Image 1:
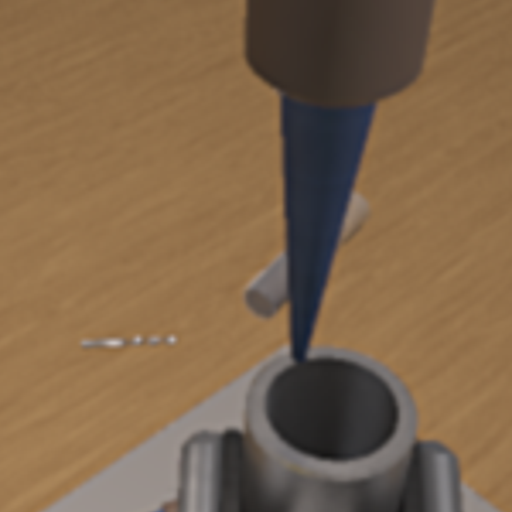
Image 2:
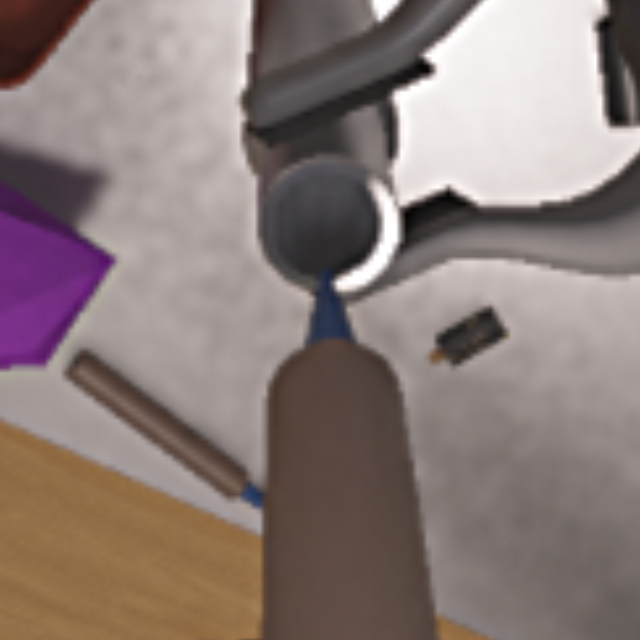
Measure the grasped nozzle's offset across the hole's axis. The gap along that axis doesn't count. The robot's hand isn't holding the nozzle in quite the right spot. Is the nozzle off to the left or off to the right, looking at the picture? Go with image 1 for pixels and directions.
It's off to the left.
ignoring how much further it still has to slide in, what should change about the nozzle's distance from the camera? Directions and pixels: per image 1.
make it closer
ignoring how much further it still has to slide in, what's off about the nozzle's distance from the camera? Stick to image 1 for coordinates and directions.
it's too far
